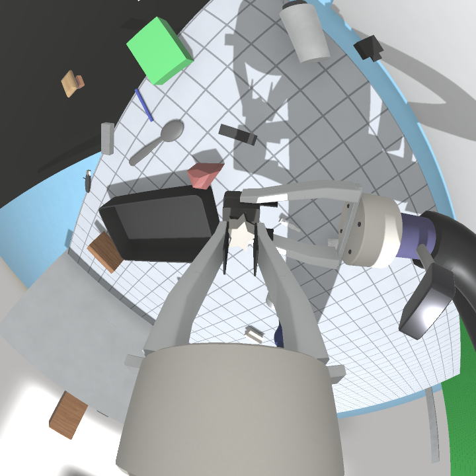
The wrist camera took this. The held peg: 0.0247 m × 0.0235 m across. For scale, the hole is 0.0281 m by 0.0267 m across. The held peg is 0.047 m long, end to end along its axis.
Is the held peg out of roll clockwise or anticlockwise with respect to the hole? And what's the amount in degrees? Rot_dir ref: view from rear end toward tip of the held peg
Anticlockwise, 7°
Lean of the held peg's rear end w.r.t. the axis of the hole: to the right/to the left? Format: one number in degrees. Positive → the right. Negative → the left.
+1
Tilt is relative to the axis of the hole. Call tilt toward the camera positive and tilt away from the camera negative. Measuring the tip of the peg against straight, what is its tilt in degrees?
-19°
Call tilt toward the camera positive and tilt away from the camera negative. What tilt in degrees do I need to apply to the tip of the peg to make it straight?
+19°
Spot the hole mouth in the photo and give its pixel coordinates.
[240, 224]
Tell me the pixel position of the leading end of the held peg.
[240, 225]
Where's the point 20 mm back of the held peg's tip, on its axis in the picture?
[240, 230]
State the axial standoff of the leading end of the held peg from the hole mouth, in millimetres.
4 mm
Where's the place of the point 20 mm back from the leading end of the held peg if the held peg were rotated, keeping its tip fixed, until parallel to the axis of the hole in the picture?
[240, 237]
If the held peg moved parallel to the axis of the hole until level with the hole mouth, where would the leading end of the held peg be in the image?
[240, 223]
